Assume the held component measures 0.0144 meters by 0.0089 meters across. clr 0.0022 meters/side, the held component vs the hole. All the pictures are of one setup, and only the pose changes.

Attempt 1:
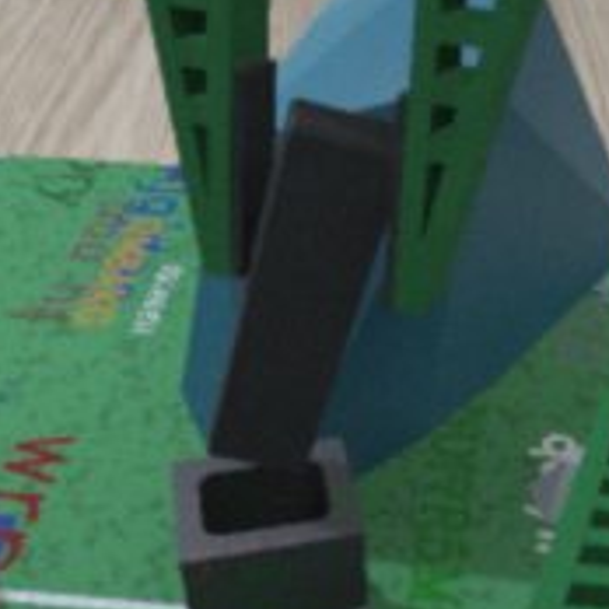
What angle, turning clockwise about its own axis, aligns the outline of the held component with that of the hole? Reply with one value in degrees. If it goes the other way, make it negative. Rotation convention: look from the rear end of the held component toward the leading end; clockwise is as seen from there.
-9.3

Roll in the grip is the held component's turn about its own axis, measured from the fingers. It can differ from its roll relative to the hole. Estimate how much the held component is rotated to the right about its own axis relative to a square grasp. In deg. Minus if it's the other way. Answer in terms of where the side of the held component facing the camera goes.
22.2

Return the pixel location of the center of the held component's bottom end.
(256, 447)

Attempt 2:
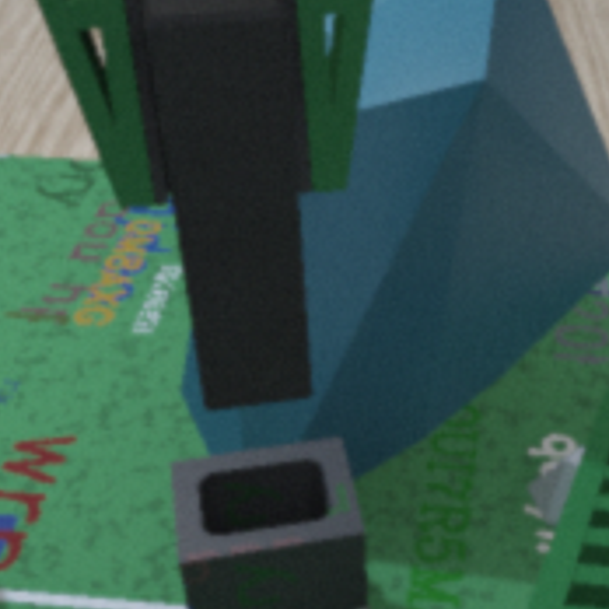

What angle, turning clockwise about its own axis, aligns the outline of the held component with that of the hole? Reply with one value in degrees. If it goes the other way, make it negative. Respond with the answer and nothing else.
0.0

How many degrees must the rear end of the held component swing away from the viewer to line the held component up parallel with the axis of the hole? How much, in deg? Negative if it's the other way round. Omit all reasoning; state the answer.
0.3

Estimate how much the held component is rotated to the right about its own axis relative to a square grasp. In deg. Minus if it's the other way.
2.3

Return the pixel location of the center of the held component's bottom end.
(256, 387)
